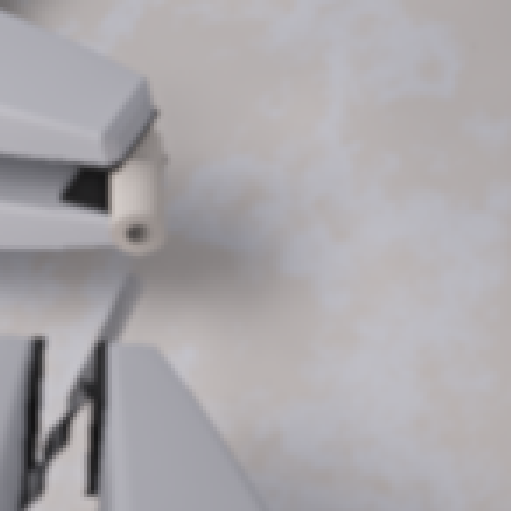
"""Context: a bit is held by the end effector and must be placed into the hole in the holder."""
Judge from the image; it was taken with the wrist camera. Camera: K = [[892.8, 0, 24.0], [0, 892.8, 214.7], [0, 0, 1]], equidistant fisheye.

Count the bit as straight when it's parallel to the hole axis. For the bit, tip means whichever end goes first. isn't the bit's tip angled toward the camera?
no
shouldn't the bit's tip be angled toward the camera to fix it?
yes
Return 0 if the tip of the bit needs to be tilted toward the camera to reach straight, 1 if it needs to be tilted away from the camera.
0
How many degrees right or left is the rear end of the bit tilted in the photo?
19° left.
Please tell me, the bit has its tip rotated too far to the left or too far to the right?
Too far to the right.
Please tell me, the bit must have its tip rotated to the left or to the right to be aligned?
To the left.
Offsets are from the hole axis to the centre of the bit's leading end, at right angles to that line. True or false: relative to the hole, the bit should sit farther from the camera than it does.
False
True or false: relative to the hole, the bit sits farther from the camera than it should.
True
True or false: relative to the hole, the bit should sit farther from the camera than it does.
False
